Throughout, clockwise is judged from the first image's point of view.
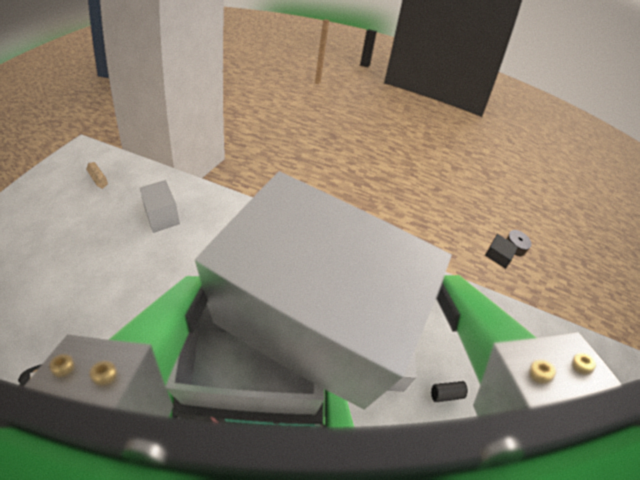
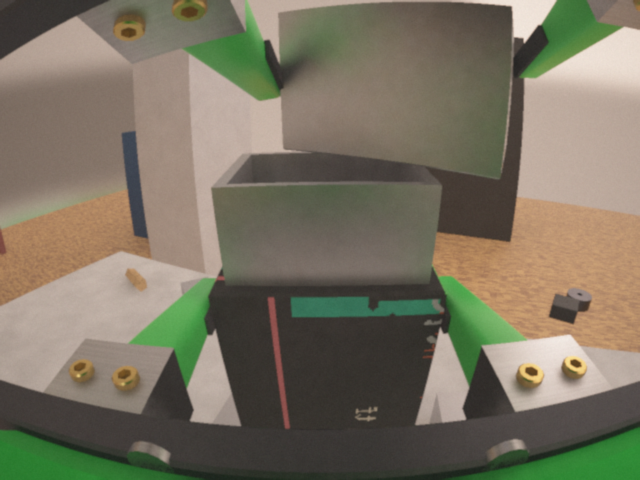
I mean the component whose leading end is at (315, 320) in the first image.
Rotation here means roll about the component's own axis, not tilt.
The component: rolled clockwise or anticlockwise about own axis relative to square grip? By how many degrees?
29° clockwise
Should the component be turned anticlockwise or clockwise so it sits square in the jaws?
Anticlockwise
